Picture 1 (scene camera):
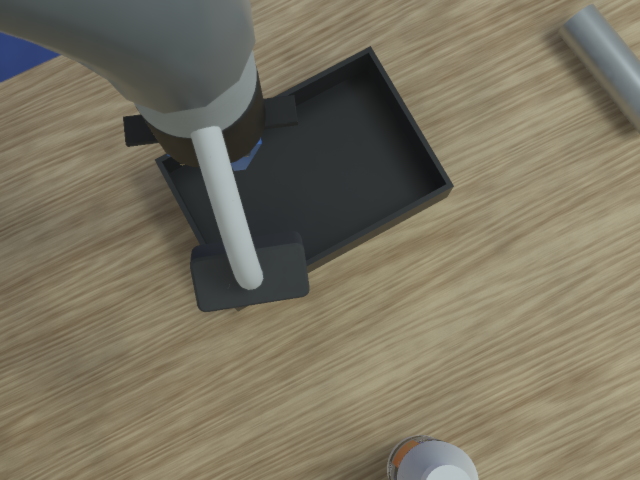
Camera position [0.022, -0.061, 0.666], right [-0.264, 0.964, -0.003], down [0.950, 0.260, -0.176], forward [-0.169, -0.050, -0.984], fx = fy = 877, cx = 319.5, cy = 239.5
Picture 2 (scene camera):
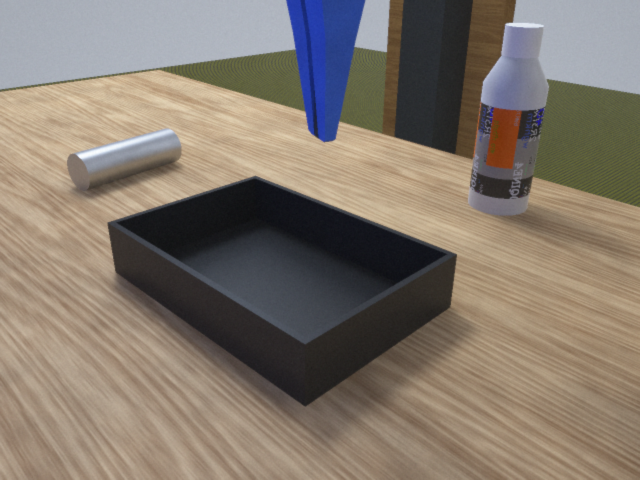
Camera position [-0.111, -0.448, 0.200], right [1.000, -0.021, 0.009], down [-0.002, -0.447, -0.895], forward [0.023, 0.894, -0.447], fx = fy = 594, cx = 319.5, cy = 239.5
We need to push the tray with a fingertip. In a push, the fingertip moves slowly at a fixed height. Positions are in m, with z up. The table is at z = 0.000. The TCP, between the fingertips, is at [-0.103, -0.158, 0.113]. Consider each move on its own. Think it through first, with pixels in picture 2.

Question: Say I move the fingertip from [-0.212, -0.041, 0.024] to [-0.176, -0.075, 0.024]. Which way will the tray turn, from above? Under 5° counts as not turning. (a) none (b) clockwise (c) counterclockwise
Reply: Center of mass: [274, 273]
Path: [170, 207] to [212, 226]
The line of the push goes through the center of mass.
That leaves almost no lever to turn it.
Answer: a

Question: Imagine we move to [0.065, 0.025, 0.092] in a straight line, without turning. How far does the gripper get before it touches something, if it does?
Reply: Path of the gripper's tip: [321, 137] to [526, 96]
Height above the table: 0.113 m to 0.092 m
After 0.208 m, a finger hits the bottle at [498, 88].
Answer: About 0.208 m
